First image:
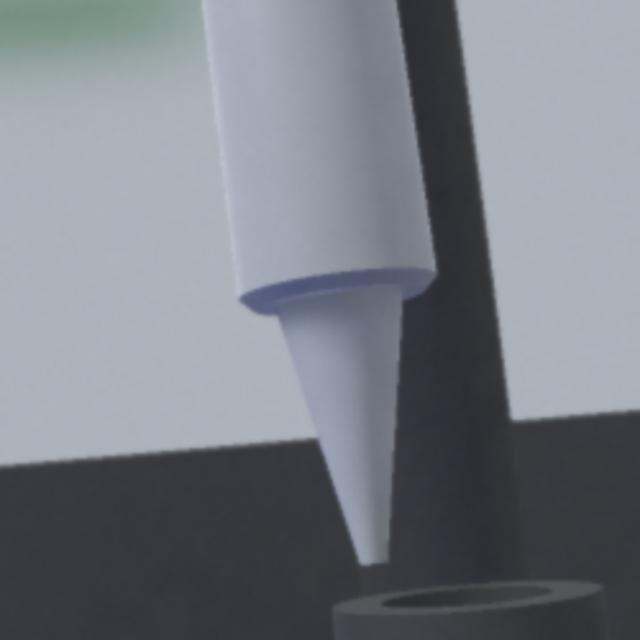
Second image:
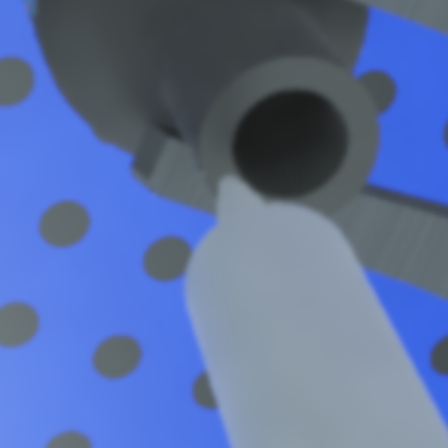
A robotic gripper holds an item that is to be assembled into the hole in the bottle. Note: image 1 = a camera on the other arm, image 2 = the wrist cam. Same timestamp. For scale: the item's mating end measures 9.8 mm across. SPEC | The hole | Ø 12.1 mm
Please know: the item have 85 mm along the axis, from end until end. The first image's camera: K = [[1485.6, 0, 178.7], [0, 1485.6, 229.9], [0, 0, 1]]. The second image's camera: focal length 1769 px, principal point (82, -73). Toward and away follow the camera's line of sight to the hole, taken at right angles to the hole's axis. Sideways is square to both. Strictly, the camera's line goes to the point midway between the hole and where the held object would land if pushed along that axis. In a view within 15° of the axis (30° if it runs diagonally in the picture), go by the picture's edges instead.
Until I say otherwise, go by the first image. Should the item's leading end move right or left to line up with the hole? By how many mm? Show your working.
Tip at (374, 563), hole at (465, 596)
Gap along the axis ≈ 2.6 mm
Pushed straight in, it lands at (378, 598)
Its miss has a component of 87.0 px left
Scale that way ≈ 14.03 px/mm
Offset = 87.0 / 14.03 = 6.2 mm
Answer: Right, 6.2 mm
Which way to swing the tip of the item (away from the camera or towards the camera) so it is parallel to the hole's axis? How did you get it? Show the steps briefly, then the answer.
If it were straight, the item would be seen about 86° from end-on
It's seen about 88° from end-on
Its rear end leans 88 - 86 = 2° away from the camera, so its tip points towards the camera
Answer: Away
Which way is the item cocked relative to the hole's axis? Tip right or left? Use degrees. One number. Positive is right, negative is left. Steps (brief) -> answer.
Tip at (374, 563)
30 mm back along its center line: (320, 170)
If it were straight, that would be at (329, 166)
The difference has a component of 9.3 px left
At about 12.98 px/mm, that's 9.3 / 12.98 = 0.7 mm
Its rear end leans asin(0.7 / 30) = 1° that way, so its tip points right
Answer: 1
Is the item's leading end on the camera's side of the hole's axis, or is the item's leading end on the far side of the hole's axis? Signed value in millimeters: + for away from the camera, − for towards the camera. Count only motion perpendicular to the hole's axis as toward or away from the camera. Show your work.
The first image: tip at (374, 563), hole at (465, 596)
The second image: tip at (229, 184), hole at (290, 144)
Let g be the gap along the axis, d the offset away from the first image's camera, and s the offset to the right in the first image
s ≈ -6.2 mm
In the first image it looks 2.9 mm out along the axis: 1.0 g + 0.1 d = 2.9
In the second image it looks 0.2 mm out along the axis: 0.46 g - 0.81 d - 0.36 s = 0.2
Solving: g = 2.5 mm, d = 3.9 mm
Answer: 3.9
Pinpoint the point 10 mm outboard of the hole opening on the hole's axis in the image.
(448, 453)
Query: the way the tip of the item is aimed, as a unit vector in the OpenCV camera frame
[0.11, 0.97, -0.20]
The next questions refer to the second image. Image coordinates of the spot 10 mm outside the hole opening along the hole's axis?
(316, 185)
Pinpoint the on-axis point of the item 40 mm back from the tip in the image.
(319, 398)
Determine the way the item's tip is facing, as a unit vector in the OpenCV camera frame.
[-0.10, -0.28, 0.96]
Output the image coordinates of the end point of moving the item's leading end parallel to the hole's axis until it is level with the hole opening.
(223, 174)
